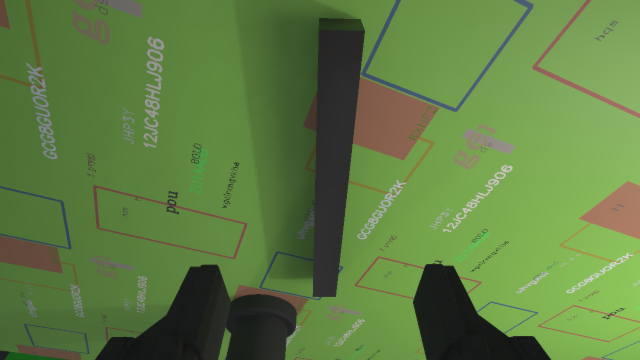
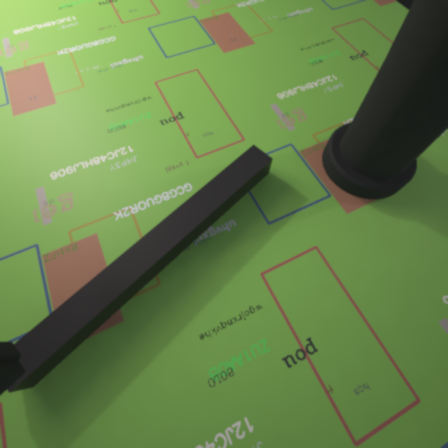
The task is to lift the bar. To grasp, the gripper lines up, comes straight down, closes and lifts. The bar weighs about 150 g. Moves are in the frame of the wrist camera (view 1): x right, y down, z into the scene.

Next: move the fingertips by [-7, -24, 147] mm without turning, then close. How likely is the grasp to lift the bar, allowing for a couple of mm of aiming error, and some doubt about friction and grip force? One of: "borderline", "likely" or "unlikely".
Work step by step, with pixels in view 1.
Open fingertips: [268, 199] and [355, 199]
Their height above the table: 14 mm
Way in: clear.
The fingers overlap it by 11 mm from their tips.
Width at the pads: 24 mm
Once gripped, the pads press on it head-on.
Weight: about 150 g
Center of mass: [329, 197], 1 mm horizontally from the middle of where it's gripped
The pads can hold that.
Answer: likely
